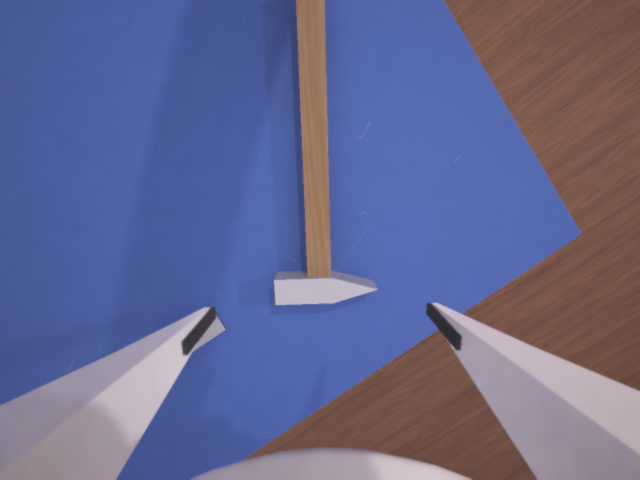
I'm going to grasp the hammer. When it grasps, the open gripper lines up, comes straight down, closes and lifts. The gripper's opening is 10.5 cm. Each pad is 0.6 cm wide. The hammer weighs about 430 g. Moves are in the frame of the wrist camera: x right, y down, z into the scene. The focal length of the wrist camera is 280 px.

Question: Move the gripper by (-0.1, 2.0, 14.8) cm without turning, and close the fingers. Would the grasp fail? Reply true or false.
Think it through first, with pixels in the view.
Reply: Open fingertips: (268, 294) and (370, 292)
Their height above the table: 0.2 cm
Way in: clear.
The fingers overlap it by 2.3 cm from their tips.
They meet a corner or a slope.
That's too steep for friction to hold.
Answer: true
